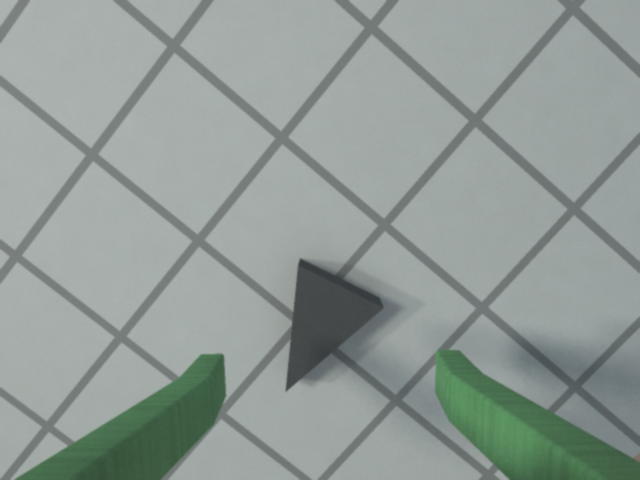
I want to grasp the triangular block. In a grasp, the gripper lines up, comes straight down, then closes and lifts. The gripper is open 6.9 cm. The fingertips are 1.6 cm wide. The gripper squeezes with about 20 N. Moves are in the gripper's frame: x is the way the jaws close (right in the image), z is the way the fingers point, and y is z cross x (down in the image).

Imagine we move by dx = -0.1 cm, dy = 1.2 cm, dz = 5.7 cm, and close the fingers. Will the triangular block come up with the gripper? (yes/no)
yes

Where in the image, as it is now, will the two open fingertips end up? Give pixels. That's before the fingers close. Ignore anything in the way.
[250, 346] and [403, 343]

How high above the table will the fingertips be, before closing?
0.8 cm
